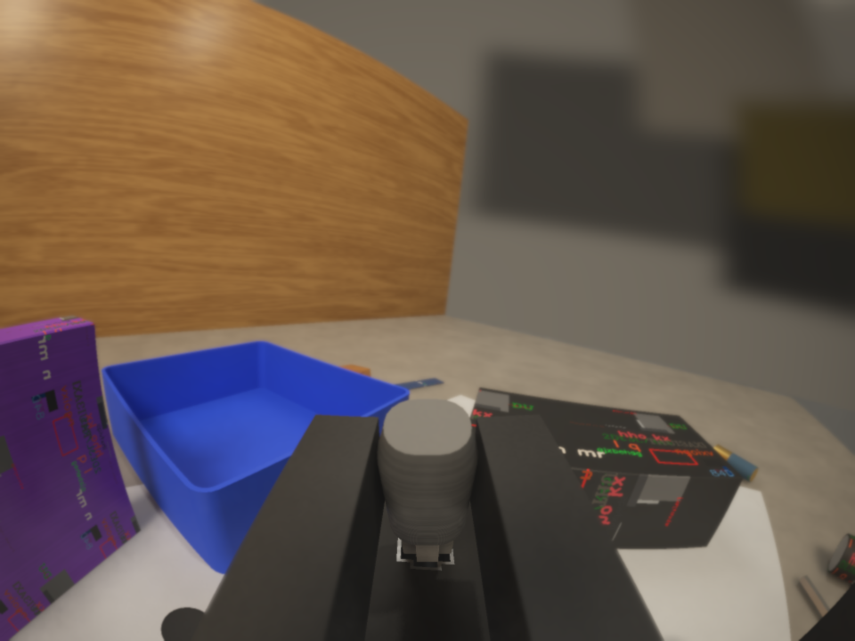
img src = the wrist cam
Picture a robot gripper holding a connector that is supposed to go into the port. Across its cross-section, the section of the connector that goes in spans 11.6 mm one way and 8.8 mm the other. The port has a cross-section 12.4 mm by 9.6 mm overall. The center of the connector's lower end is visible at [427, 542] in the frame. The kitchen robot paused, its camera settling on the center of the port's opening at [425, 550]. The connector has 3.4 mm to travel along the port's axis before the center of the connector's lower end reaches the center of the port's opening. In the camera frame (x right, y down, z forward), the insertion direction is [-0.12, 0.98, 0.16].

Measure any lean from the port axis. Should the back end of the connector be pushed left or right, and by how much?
Right, 4°
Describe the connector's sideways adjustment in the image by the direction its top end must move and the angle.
Right, 4°
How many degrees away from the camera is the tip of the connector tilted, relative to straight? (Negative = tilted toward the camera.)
23°
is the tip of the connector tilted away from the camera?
yes
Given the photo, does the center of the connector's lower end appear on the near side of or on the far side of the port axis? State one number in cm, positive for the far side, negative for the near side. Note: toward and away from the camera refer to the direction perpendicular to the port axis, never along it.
-0.01
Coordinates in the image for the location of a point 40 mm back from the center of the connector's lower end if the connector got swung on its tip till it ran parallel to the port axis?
[451, 399]
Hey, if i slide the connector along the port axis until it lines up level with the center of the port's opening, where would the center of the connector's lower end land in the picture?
[425, 550]
